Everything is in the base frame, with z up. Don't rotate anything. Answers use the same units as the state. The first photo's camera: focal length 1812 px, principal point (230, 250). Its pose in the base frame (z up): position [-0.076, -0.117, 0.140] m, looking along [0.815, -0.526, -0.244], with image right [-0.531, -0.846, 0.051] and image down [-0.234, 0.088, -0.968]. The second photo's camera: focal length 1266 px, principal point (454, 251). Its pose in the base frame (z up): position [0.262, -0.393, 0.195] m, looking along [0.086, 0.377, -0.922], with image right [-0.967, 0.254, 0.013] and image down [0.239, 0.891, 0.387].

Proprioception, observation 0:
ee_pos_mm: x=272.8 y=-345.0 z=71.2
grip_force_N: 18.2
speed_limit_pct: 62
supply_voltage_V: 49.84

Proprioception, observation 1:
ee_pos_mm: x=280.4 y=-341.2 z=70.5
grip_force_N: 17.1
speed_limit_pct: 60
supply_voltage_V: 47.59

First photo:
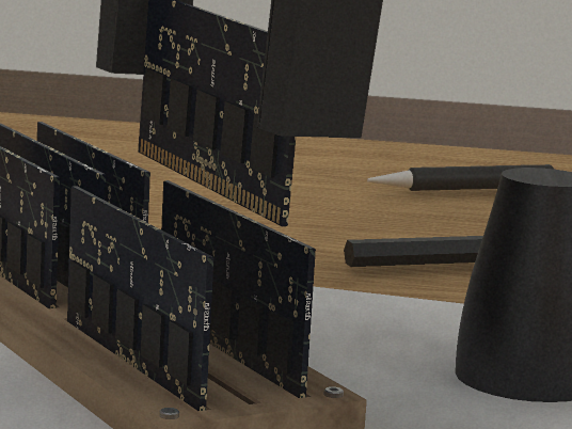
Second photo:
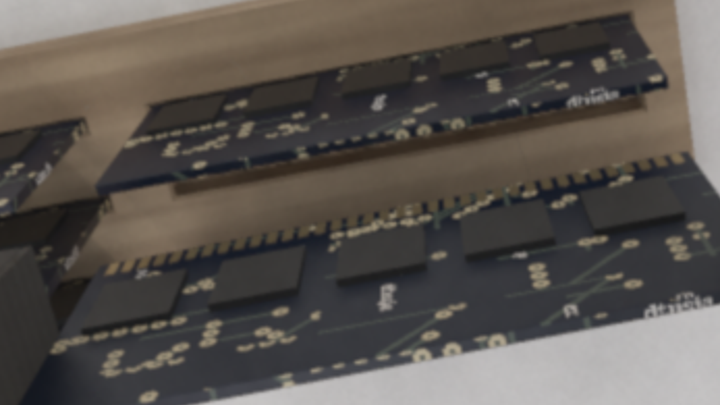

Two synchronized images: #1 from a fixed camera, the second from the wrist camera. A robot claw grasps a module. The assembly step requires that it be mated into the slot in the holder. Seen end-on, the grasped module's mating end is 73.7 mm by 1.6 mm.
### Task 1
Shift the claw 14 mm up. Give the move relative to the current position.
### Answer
x=0.0 y=0.0 z=14.0
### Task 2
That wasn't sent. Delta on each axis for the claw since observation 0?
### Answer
x=7.6 y=3.8 z=-0.7
